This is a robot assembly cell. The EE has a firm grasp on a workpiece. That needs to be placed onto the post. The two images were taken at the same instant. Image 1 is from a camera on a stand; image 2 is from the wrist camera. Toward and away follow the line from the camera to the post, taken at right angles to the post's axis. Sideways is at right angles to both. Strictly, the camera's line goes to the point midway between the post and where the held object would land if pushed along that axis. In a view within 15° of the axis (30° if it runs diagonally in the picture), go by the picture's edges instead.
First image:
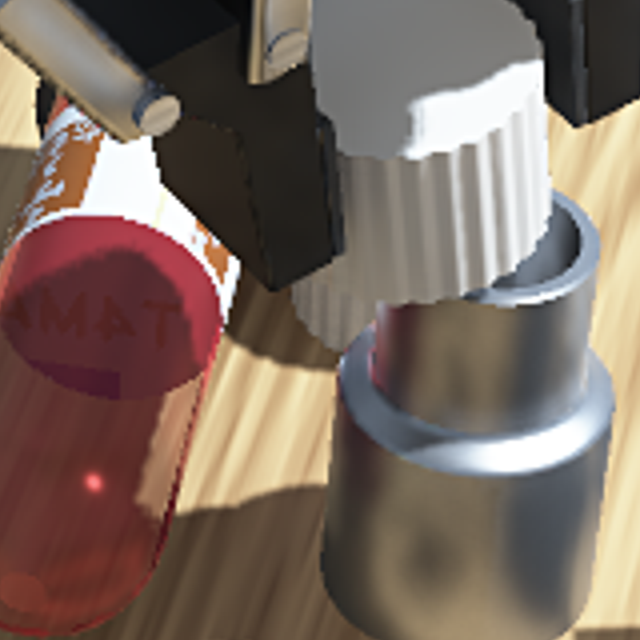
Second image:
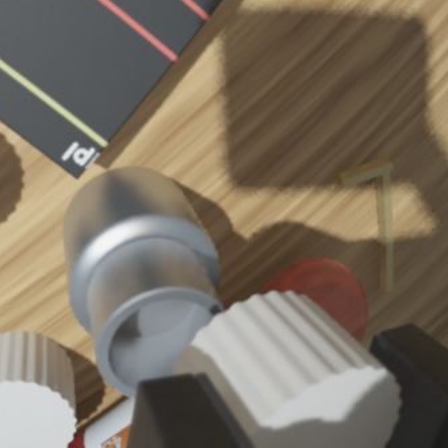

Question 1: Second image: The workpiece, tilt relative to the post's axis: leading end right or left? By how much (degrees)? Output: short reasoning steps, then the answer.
Leading end at (250, 372)
10 mm back along its center line: (278, 410)
If it were straight, that would be at (268, 413)
The difference has a component of 11.5 px right
At about 6.74 px/mm, that's 11.5 / 6.74 = 1.7 mm
Its back end leans asin(1.7 / 10) = 10° that way, so its leading end points left
Final answer: left, 10 degrees

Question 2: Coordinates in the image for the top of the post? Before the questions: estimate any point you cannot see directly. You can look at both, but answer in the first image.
(493, 234)

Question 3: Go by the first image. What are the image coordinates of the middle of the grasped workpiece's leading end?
(411, 207)

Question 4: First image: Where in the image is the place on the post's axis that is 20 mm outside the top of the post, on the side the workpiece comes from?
(509, 87)

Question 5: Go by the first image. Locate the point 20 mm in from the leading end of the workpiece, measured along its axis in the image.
(400, 69)

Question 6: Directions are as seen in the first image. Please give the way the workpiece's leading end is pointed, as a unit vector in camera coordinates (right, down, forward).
[0.08, 0.75, 0.66]

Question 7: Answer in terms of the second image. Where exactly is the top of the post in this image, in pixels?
(164, 348)

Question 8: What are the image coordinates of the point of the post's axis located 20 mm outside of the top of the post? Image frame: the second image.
(186, 427)

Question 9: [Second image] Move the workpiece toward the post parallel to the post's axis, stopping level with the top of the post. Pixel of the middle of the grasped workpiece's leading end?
(235, 341)

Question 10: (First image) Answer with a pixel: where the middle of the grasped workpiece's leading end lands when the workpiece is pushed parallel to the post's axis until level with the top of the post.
(404, 274)
